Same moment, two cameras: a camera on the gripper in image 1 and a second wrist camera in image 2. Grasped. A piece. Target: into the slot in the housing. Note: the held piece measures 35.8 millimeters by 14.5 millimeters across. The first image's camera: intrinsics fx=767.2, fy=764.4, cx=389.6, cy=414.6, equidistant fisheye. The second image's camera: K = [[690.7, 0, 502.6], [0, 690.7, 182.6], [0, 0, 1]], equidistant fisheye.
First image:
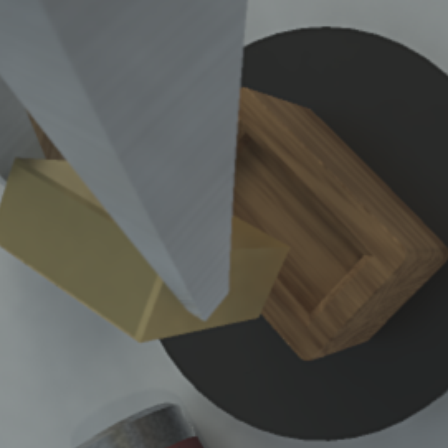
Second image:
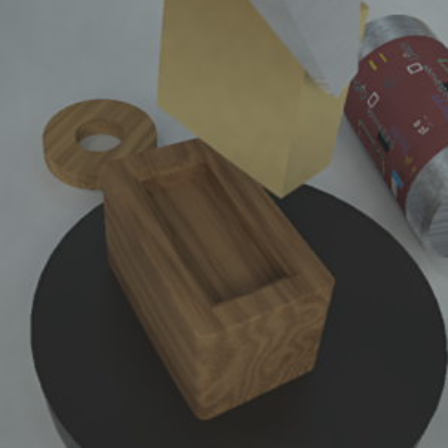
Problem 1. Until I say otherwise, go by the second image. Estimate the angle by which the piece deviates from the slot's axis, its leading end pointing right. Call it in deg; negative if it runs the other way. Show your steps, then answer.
Leading end at [239, 137]
20 mm back along its center line: [252, 52]
If it were straight, that would be at [252, 52]
The difference has a component of 0.0 px right
At about 5.35 px/mm, that's 0.0 / 5.35 = 0.0 mm
Its back end leans asin(0.0 / 20) = 0° that way
Answer: 0

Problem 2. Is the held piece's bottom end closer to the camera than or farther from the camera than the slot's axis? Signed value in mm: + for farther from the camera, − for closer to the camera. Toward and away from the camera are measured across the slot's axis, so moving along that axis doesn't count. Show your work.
The second image: leading end at [239, 137], slot at [209, 220]
The first image: leading end at [201, 239], slot at [272, 220]
Let g be the gap along the axis, d the offset away from the second image's camera, and s the offset to the right in the second image
s ≈ 4.6 mm
In the second image it looks 16.9 mm out along the axis: 0.71 g + 0.71 d - 0.01 s = 16.9
In the first image it looks 3.8 mm across the axis (down is positive): 0.95 d + 0.3 s = 3.8
Solving: g = 21.3 mm, d = 2.5 mm
Answer: 2.5

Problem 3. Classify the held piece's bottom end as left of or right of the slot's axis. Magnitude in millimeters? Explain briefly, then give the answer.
Leading end at [239, 137], slot at [209, 220]
Gap along the axis ≈ 21.5 mm
Pushed straight in, it lands at [231, 214]
Its miss has a component of 20.4 px right
Scale that way ≈ 4.49 px/mm
Offset = 20.4 / 4.49 = 4.5 mm
Answer: 4.5 mm right

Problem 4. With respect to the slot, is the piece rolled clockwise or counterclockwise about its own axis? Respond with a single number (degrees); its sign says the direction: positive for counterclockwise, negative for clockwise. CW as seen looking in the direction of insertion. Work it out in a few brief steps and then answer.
Across its leading end, its midline runs from [184, 97] to [302, 182]
Matched to the slot, that would run from [204, 90] to [282, 192]
So it's rolled about 17° counterclockwise
Answer: 17
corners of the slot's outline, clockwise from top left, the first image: [241, 131], [360, 255], [305, 315], [193, 191]
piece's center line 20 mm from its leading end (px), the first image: [136, 241]
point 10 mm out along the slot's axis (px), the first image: [248, 220]
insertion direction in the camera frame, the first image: [0.33, -0.21, 0.92]
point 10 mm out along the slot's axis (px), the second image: [212, 186]
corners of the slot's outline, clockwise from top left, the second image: [140, 174], [207, 156], [289, 269], [215, 298]
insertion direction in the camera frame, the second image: [-0.33, 0.74, 0.59]
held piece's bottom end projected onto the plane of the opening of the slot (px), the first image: [256, 238]

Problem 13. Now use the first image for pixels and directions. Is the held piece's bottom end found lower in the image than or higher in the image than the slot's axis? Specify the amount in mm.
3.7 mm lower

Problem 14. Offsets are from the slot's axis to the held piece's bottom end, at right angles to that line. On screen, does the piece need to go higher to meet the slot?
Yes
